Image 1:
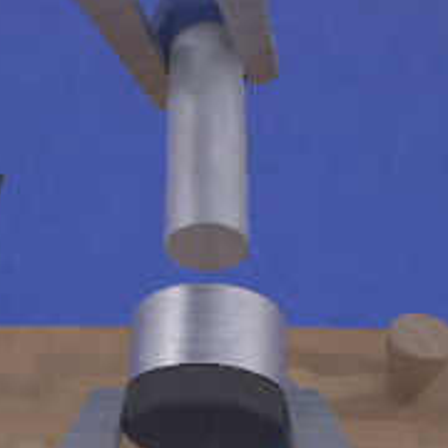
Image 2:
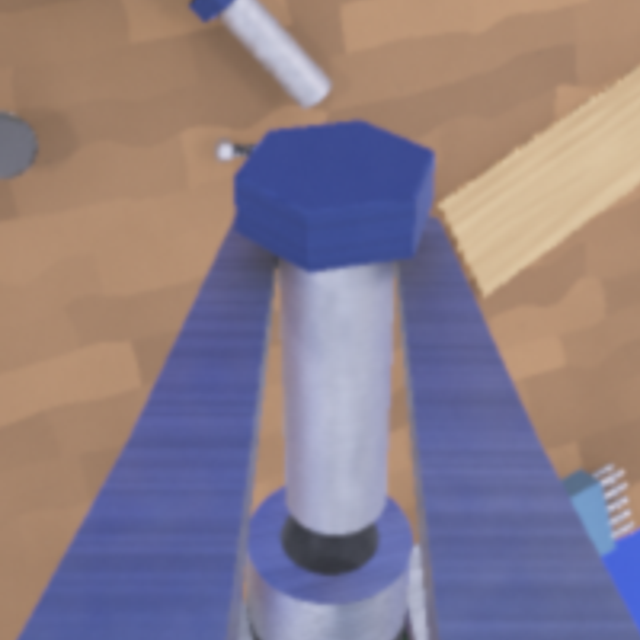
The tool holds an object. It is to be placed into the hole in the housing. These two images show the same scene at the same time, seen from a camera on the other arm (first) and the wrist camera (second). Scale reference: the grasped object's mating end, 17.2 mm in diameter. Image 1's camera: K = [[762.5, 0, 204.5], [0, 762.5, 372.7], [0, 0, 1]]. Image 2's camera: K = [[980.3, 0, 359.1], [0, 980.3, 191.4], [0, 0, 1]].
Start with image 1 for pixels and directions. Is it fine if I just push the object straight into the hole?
Not yet. Swing the object's tail end 3° to the right, pivoting on its tip. Shift the object 1 mm to the right and 5 mm further from the camera. Then guide it straight in.
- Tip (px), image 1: (206, 248)
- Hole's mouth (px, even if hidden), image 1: (209, 324)
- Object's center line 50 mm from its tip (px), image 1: (206, 67)
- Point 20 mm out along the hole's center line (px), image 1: (213, 242)
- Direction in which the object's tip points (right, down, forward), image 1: [0.00, 0.91, -0.42]
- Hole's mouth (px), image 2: (329, 535)
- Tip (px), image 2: (336, 494)
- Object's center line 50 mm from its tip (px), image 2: (336, 248)
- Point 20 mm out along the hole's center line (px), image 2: (333, 452)
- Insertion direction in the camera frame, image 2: [-0.05, 0.89, 0.46]
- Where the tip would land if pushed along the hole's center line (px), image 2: (333, 557)
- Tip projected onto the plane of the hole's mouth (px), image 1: (203, 312)
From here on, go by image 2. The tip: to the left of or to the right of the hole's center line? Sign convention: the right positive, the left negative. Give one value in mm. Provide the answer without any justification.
1
